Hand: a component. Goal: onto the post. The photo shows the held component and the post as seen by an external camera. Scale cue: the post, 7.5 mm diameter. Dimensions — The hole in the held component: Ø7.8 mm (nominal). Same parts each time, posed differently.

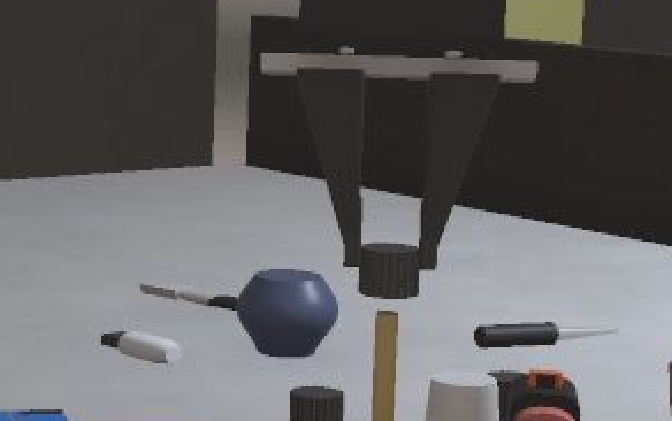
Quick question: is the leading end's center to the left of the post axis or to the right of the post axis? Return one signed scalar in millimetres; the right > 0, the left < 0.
0.0

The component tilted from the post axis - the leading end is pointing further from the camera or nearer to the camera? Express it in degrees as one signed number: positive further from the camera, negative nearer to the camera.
0
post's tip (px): [387, 312]

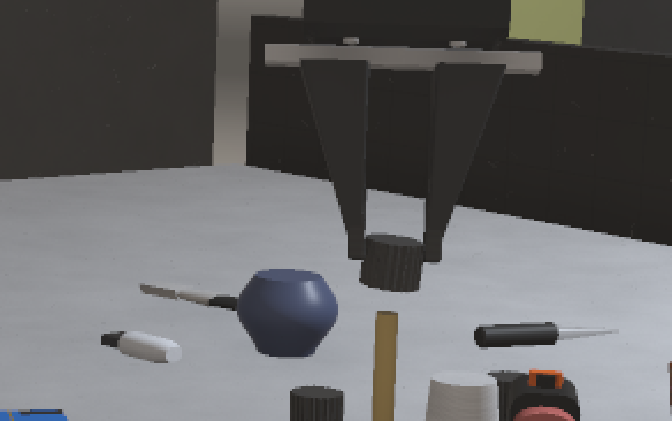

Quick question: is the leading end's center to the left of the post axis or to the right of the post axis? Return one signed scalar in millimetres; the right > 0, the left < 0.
0.2

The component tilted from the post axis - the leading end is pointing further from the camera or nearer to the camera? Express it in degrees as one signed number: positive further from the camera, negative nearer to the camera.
1
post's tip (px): [387, 312]

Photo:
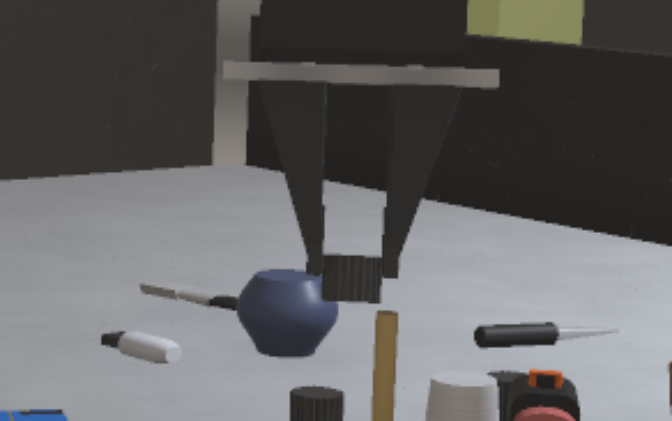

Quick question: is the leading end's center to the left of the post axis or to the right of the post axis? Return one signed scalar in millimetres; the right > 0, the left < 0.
-12.2

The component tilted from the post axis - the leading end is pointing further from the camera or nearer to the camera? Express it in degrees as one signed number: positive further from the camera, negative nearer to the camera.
-11
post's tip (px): [387, 312]

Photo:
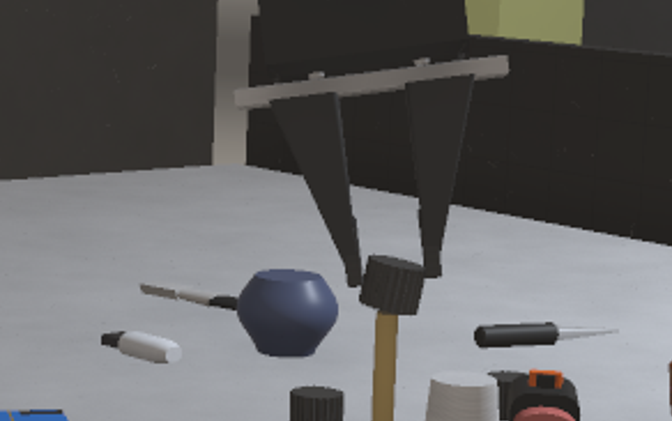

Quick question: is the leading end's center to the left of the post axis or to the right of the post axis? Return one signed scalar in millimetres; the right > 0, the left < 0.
0.1
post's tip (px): [387, 312]

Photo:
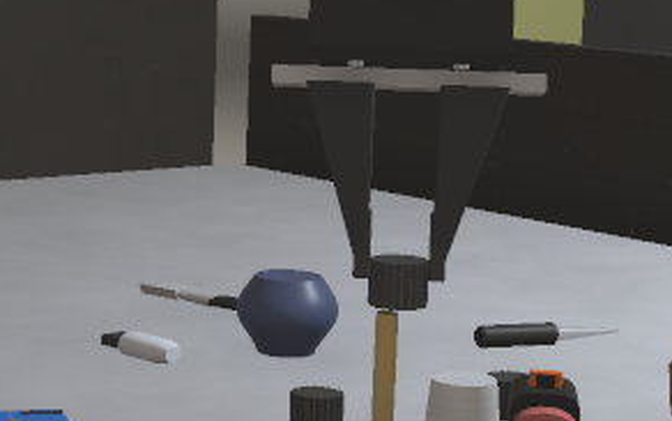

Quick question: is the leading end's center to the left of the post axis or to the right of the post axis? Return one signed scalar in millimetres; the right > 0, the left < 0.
3.2

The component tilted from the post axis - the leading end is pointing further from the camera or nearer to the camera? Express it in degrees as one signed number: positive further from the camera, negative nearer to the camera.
0
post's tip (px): [387, 312]

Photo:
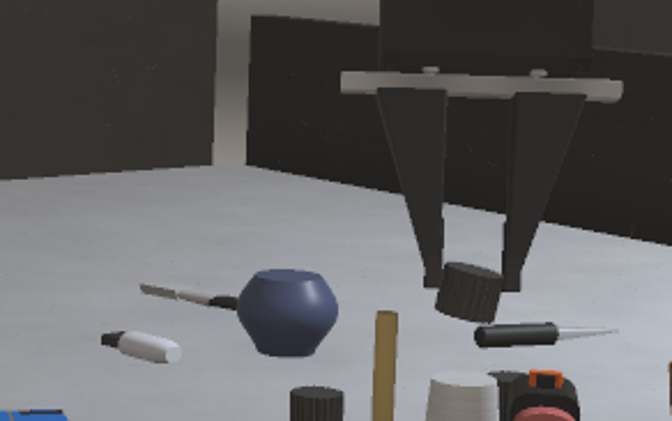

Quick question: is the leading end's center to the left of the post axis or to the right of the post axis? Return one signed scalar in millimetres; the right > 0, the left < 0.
25.1
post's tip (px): [387, 312]

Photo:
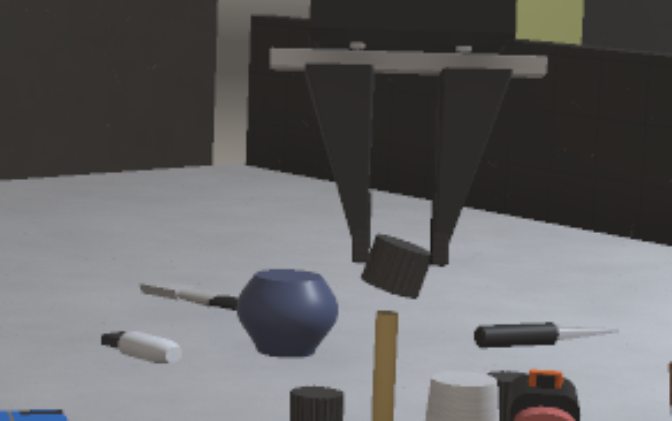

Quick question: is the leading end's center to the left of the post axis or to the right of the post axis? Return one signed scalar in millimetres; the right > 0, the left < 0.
0.2
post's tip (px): [387, 312]

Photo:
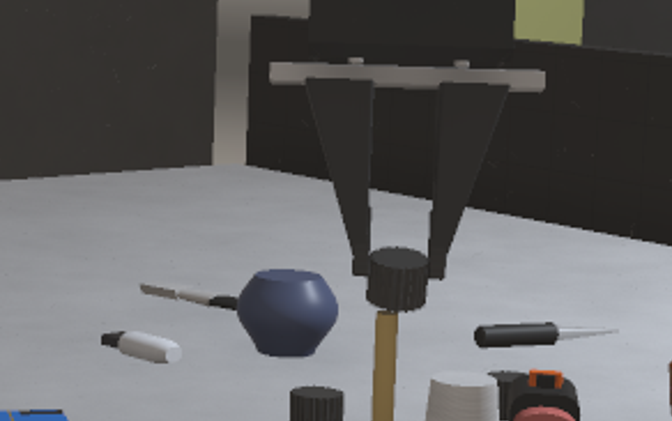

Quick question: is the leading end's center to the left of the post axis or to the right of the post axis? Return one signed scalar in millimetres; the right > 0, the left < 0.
2.6

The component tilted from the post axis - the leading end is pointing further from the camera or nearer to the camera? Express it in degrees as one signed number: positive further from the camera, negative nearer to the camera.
12
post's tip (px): [387, 312]
